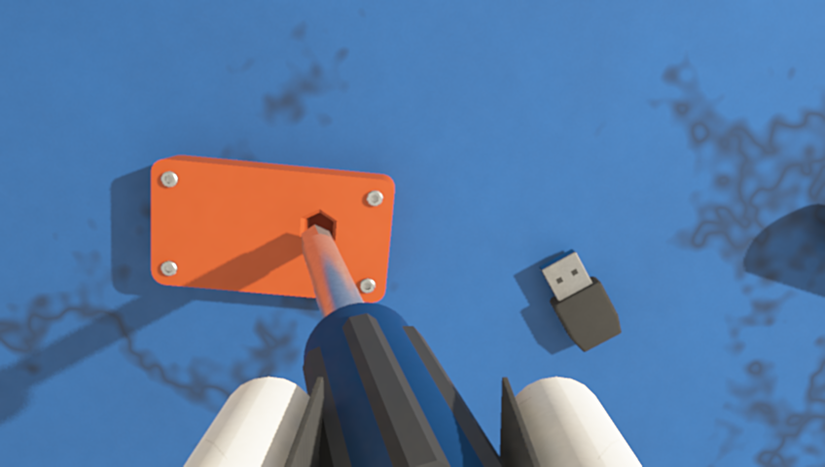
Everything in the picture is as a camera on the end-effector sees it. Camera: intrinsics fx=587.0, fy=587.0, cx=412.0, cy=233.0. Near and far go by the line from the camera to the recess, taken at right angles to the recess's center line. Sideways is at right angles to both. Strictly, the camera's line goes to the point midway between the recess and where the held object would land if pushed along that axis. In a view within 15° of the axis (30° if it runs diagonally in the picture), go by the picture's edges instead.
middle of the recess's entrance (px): (318, 229)
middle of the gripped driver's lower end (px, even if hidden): (315, 239)
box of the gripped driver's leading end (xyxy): [302, 227, 327, 251]
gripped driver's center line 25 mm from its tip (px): (326, 268)
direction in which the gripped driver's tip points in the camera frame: [-0.27, -0.28, 0.92]
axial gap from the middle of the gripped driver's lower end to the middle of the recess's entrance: 5.7 mm
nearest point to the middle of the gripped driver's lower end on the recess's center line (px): (315, 233)
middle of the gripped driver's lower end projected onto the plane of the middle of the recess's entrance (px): (318, 234)
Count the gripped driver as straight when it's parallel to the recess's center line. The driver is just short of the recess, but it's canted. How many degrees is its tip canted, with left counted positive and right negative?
+14°
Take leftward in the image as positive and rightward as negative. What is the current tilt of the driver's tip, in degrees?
14°
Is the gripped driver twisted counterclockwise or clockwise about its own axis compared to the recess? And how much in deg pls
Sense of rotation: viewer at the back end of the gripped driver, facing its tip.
counterclockwise, 6°
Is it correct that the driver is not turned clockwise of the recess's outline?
Yes
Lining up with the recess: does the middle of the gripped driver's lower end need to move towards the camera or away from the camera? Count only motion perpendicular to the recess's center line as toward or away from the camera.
towards
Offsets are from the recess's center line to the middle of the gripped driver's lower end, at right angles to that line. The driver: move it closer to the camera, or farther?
Closer
